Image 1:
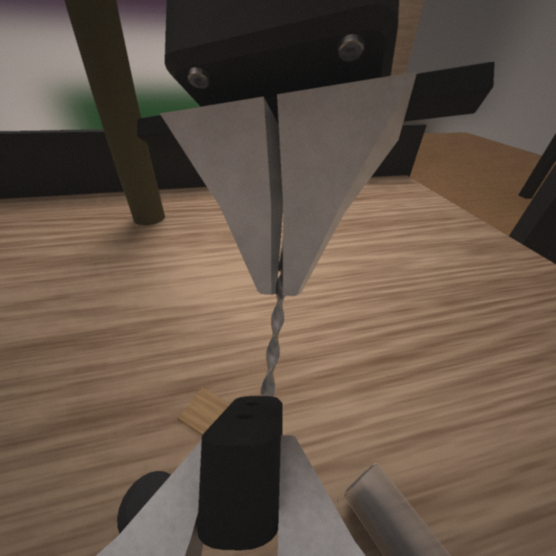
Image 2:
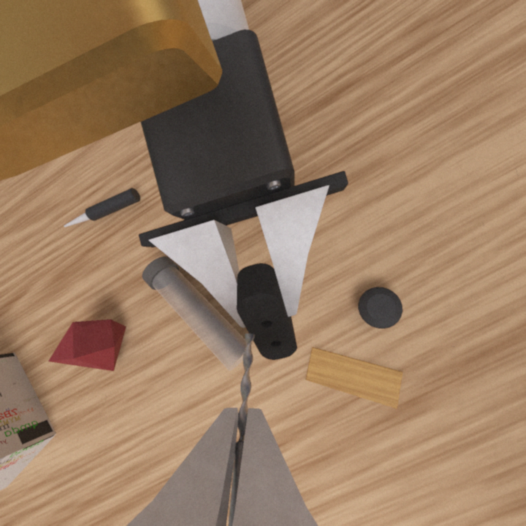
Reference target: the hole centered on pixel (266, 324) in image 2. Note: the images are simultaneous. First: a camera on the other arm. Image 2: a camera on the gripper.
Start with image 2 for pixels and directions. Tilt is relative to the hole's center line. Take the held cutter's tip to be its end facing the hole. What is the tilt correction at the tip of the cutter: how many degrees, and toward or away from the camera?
8° away from the camera
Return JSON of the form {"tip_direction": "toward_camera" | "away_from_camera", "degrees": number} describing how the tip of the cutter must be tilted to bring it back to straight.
{"tip_direction": "away_from_camera", "degrees": 8}
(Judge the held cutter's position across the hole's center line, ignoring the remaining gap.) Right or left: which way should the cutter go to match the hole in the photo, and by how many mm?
Right, 7 mm
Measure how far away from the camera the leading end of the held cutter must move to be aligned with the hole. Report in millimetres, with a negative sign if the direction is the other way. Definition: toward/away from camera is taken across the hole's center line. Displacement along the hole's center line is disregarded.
2
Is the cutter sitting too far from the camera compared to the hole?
No
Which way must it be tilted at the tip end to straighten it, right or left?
left
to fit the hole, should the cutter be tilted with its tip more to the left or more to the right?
left
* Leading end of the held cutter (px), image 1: (267, 395)
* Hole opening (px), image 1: (245, 416)
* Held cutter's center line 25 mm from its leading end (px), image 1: (280, 296)
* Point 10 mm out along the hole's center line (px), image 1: (246, 374)
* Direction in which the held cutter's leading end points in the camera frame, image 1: [-0.13, 0.94, -0.32]
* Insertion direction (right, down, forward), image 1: [0.01, 0.98, -0.22]
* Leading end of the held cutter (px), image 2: (249, 334)
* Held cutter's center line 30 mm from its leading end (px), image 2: (242, 432)
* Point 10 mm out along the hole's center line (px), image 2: (269, 347)
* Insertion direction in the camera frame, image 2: [-0.07, -0.62, 0.78]
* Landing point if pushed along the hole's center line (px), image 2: (249, 321)
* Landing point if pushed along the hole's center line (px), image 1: (267, 421)
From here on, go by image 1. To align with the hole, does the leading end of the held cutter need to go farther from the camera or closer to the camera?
Farther
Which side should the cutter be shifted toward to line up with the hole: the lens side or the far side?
the far side
